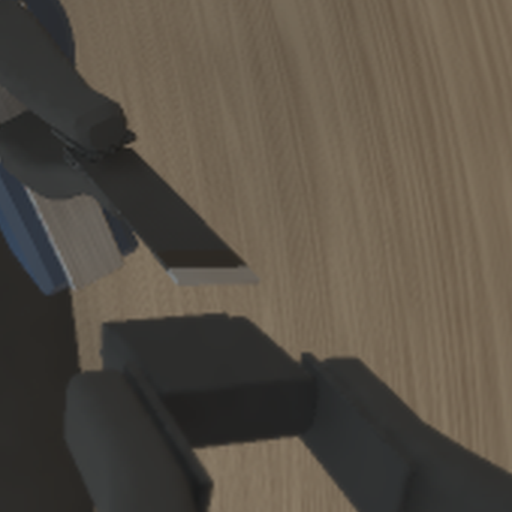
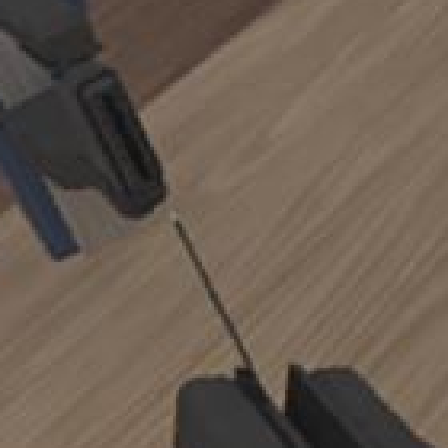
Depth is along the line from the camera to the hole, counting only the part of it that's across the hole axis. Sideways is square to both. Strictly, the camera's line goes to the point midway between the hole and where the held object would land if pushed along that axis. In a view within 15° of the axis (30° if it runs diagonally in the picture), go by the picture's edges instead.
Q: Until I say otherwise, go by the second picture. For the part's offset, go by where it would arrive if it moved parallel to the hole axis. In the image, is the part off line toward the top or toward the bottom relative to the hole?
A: Toward the bottom
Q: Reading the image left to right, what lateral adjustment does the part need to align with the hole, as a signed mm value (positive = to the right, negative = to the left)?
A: -8 mm
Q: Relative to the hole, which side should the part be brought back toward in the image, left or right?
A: Left
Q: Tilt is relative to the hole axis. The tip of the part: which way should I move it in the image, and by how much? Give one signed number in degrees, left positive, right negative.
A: 7°
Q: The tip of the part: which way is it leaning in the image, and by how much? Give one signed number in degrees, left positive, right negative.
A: -7°
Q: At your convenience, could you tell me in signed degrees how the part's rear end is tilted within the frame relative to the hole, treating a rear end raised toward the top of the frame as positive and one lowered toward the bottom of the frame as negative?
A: -4°
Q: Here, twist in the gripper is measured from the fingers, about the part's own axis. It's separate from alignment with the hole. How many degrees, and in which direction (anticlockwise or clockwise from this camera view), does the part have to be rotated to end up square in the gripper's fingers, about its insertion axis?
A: 28°, clockwise
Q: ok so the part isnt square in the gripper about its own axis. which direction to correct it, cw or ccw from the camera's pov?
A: cw
